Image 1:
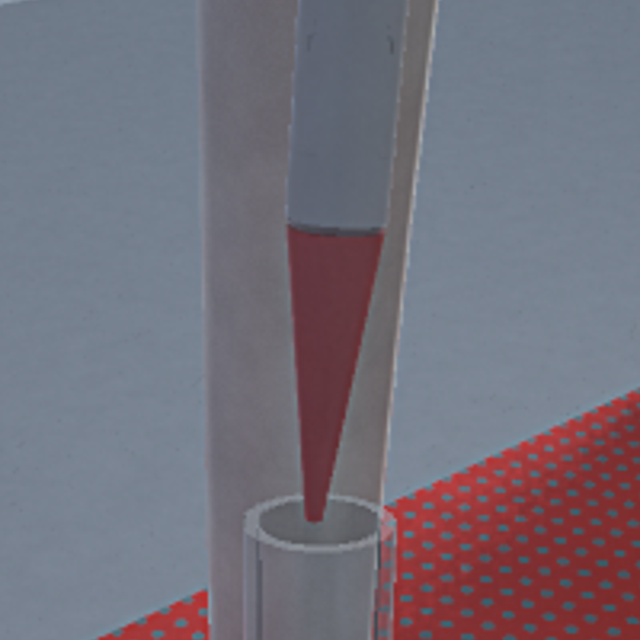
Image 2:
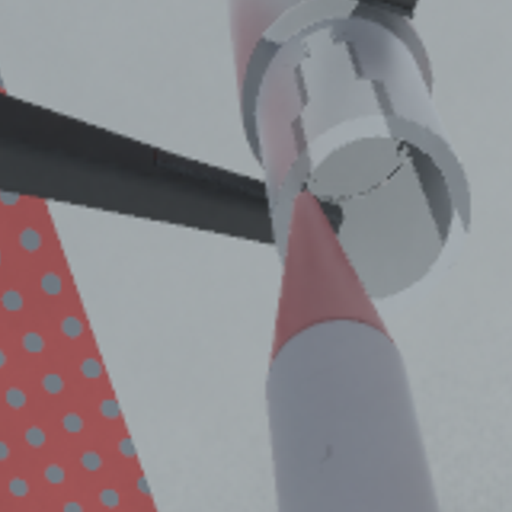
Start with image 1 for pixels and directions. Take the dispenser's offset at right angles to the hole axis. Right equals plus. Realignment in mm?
0.7 mm
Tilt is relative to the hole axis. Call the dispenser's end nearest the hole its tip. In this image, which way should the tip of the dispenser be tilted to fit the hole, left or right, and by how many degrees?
Right, 3 degrees
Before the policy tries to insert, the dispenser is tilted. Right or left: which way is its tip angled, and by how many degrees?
Left, 3 degrees
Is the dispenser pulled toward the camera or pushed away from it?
pulled
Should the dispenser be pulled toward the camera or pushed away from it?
pushed
